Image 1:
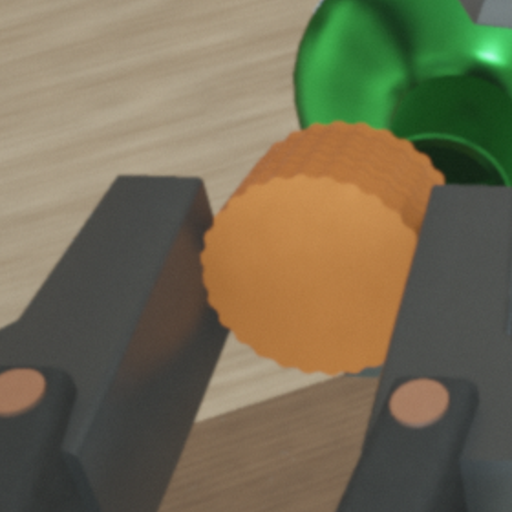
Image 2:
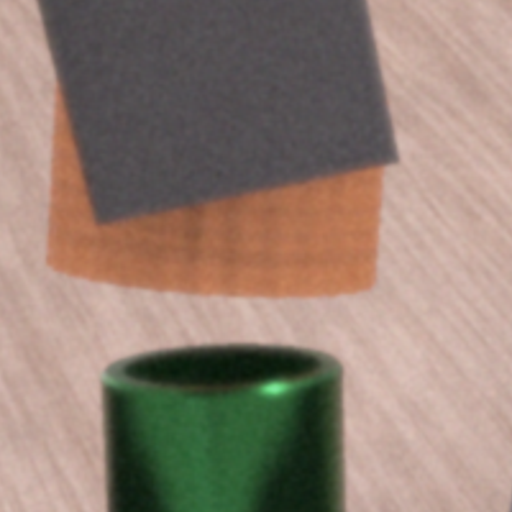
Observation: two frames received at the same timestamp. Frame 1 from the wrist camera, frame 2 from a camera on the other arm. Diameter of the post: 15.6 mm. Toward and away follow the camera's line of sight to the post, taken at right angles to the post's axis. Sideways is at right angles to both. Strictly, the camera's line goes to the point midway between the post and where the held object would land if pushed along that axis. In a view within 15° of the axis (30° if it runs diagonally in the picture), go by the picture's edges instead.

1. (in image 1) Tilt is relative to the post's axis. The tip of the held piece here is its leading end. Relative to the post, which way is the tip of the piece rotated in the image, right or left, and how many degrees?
Right, 3 degrees
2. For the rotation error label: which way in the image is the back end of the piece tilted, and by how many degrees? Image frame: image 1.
Left, 3°
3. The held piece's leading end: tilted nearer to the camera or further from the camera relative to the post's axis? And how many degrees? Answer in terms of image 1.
further, 5°
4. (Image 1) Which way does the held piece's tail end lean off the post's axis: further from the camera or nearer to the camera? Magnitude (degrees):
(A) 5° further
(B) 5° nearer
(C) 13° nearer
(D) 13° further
B
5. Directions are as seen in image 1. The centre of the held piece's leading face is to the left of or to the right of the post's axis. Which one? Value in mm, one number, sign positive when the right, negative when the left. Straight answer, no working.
-8
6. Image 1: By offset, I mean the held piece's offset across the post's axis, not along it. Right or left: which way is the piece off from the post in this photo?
It's off to the left.
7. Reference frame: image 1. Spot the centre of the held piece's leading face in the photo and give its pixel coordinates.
x=352, y=218
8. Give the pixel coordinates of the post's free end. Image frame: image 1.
x=439, y=197
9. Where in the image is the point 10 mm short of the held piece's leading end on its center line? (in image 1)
x=326, y=262
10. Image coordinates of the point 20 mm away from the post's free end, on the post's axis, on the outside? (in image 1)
x=403, y=303
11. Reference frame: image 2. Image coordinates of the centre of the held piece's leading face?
x=214, y=272
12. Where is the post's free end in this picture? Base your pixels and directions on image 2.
x=223, y=365
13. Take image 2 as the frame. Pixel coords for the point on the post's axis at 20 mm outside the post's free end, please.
x=212, y=69
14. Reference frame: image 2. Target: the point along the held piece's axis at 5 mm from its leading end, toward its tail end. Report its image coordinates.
x=219, y=202
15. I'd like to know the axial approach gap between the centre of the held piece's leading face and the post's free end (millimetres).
5 mm
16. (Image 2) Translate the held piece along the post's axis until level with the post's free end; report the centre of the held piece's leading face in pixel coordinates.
x=217, y=341
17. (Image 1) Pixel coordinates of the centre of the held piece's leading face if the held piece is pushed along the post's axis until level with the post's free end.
x=362, y=193
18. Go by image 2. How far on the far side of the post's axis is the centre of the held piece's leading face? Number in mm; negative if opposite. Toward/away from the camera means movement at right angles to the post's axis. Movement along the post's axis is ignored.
8
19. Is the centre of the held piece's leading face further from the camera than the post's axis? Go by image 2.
yes
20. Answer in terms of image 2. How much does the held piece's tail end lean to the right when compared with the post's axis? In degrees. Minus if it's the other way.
5
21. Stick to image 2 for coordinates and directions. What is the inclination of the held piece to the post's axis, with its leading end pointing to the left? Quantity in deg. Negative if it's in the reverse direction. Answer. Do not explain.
5
